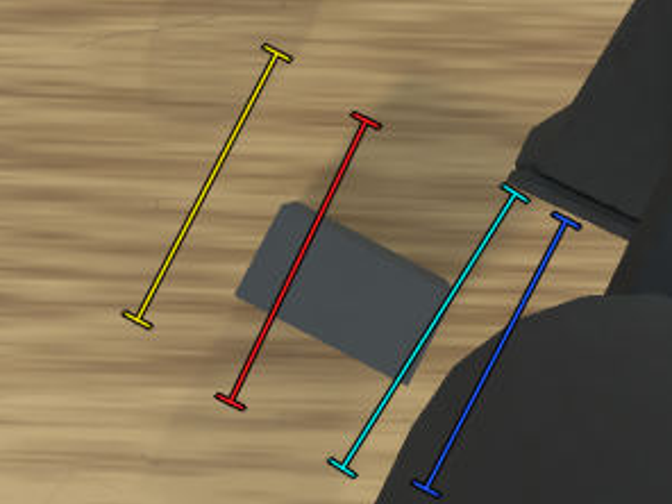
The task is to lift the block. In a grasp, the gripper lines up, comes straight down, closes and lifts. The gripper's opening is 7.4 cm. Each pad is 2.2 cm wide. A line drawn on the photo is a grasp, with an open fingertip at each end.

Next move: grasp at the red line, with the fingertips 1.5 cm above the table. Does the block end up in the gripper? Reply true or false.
true
